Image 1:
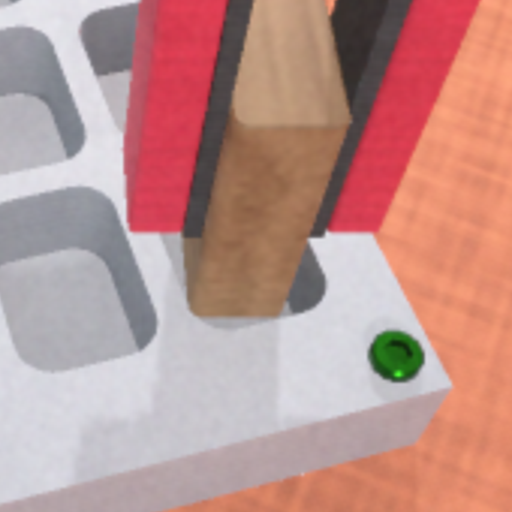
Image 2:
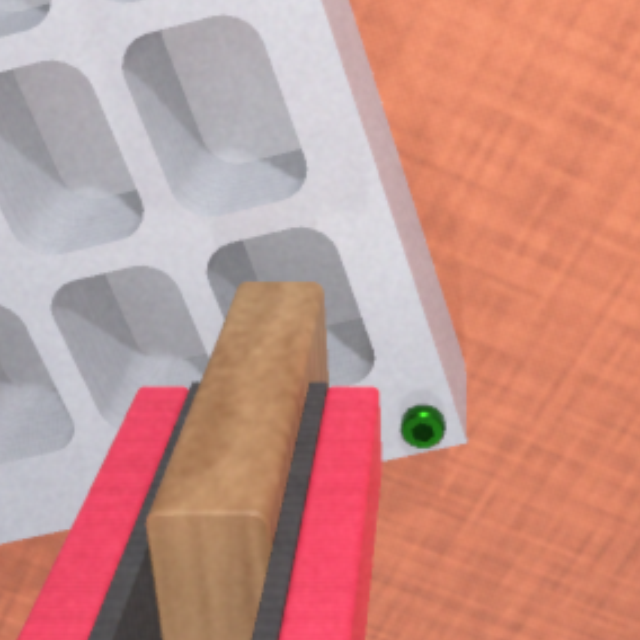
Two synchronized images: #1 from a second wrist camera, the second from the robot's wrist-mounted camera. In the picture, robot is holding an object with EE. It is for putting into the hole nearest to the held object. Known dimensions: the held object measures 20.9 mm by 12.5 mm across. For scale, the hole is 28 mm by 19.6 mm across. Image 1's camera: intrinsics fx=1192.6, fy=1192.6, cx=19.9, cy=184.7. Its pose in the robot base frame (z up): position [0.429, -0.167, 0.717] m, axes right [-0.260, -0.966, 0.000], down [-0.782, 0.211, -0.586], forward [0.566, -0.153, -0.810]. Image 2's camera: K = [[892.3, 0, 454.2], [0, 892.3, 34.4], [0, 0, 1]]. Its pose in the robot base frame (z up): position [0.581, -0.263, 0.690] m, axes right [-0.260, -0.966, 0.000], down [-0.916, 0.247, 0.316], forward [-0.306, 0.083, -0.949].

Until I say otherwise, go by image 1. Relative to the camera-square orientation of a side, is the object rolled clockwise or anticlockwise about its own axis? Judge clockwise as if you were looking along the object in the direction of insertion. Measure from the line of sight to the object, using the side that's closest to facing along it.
Anticlockwise
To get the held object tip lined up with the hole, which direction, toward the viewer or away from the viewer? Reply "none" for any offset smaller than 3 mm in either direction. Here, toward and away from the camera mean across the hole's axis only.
Away
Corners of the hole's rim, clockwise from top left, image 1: (134, 172), (261, 144), (339, 304), (201, 337)
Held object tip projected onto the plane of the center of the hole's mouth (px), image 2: (285, 336)
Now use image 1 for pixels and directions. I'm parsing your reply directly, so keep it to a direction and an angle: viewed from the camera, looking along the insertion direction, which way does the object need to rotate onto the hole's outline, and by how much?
counterclockwise 15.1°
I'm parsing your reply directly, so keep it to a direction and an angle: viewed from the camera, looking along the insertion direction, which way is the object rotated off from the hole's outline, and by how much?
clockwise 15.1°
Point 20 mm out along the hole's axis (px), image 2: (264, 414)
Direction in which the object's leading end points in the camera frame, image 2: [0.00, -0.32, 0.95]
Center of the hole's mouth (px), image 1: (232, 235)
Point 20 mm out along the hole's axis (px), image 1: (255, 147)
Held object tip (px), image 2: (284, 341)
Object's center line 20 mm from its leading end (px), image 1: (251, 164)
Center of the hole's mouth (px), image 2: (292, 316)
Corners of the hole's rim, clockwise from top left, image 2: (195, 251), (327, 219), (383, 378), (259, 405)
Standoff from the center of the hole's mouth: 1.2 mm
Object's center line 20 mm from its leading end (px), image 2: (255, 444)
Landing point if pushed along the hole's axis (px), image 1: (227, 257)
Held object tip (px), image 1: (228, 252)
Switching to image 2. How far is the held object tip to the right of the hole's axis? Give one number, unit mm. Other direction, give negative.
-0.1
